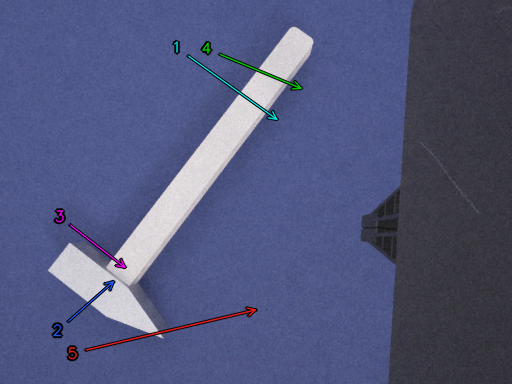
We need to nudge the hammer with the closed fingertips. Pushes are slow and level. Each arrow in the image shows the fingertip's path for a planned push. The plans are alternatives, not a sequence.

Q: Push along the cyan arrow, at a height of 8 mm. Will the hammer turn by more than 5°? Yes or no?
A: Yes

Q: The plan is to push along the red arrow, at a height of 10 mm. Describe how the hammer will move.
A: It slides, and turns counterclockwise by about 15° (seen from above).
